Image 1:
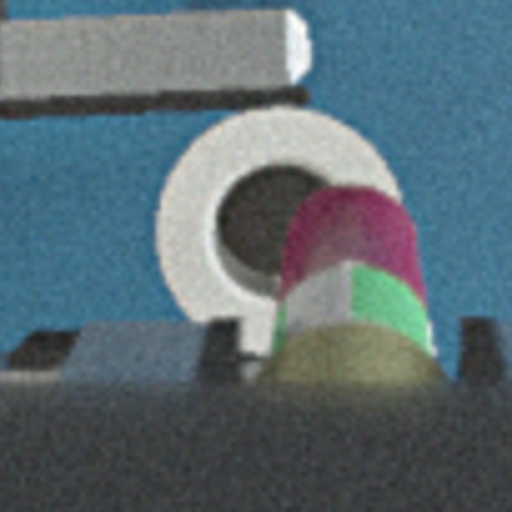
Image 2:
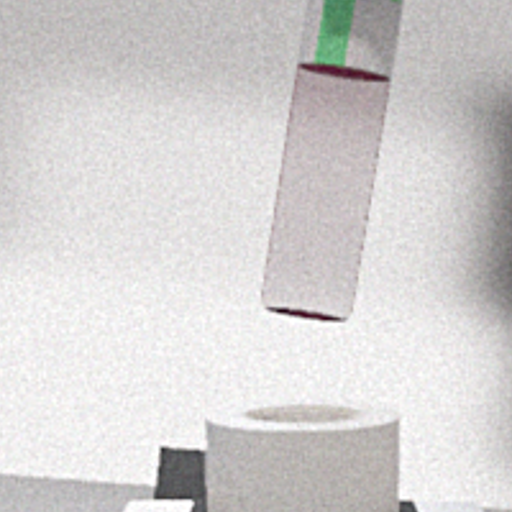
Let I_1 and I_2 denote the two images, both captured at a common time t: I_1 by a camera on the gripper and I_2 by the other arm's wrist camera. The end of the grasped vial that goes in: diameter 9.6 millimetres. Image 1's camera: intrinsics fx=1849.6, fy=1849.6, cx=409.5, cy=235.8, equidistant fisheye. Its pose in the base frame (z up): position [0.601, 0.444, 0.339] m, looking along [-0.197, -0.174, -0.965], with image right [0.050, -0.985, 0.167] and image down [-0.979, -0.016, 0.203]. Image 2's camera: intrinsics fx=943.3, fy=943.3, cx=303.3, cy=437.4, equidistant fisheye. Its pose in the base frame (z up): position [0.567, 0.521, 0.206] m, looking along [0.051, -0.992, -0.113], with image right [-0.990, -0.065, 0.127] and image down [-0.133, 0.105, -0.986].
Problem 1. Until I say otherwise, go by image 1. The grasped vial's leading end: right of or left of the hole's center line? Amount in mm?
4.9 mm right

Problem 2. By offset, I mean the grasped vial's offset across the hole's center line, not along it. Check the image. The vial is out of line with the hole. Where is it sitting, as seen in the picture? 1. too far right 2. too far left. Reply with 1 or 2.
1

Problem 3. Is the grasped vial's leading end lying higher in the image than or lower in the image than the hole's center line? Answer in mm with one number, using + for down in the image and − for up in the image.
+0.1

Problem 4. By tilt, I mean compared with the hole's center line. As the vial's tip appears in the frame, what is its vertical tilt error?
Tip tilted up

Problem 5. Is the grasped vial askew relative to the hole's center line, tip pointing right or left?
right

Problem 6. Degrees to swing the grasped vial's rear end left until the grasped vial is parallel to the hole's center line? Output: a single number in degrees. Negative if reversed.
-4
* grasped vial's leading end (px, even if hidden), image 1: x=351, y=243
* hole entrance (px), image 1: x=281, y=232
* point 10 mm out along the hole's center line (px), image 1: x=284, y=242
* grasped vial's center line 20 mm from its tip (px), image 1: x=351, y=319
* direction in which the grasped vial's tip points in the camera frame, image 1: [-0.03, -0.24, 0.97]
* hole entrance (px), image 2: x=302, y=413
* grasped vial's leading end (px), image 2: x=305, y=314
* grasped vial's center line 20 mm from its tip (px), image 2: x=335, y=122
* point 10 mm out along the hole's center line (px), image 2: x=302, y=312
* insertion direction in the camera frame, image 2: [0.01, 0.98, 0.18]
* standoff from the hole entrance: 9.5 mm
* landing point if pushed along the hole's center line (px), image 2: x=305, y=406
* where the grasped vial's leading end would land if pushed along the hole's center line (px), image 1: x=343, y=233

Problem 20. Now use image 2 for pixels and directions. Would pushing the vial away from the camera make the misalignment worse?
Yes

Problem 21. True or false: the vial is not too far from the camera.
False
